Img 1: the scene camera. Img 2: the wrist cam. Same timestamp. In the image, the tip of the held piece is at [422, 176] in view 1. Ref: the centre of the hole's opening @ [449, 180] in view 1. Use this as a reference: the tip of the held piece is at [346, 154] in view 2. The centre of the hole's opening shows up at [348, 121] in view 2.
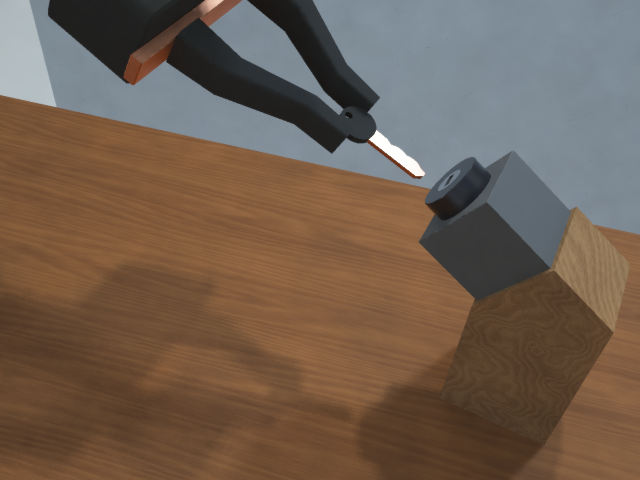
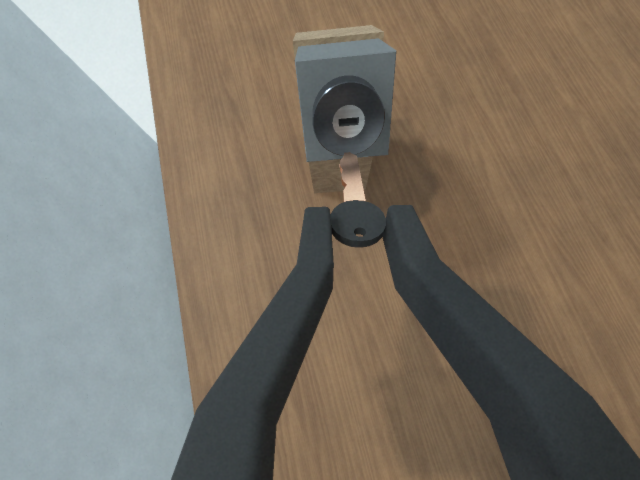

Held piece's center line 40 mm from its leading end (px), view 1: [357, 125]
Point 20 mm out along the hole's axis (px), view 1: [420, 150]
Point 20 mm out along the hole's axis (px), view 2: [353, 139]
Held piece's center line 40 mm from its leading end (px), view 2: [357, 222]
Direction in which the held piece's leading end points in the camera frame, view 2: [-0.03, -0.78, 0.63]
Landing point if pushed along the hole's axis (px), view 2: [345, 146]
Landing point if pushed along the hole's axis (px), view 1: [434, 188]

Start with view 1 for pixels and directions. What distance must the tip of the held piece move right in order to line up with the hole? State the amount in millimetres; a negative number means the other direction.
8

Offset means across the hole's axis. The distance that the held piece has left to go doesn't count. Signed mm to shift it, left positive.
-8 mm

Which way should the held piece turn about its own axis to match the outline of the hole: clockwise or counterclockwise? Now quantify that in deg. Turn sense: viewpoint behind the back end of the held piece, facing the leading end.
Counterclockwise, 4°

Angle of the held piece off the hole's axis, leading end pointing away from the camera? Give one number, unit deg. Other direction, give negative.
-7

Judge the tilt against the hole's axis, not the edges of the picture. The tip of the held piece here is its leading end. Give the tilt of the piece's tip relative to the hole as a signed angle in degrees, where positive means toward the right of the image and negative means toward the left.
+8°

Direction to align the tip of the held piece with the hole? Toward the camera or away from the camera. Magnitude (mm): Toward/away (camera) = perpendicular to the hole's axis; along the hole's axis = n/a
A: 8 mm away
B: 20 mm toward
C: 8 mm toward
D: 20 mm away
C

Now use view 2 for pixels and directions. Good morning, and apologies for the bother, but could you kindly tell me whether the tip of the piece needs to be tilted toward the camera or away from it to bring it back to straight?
Away

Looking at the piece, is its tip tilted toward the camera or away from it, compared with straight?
toward

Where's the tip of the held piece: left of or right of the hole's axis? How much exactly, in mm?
Left, 4 mm

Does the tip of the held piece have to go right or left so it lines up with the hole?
Right

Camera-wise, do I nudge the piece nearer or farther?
nearer
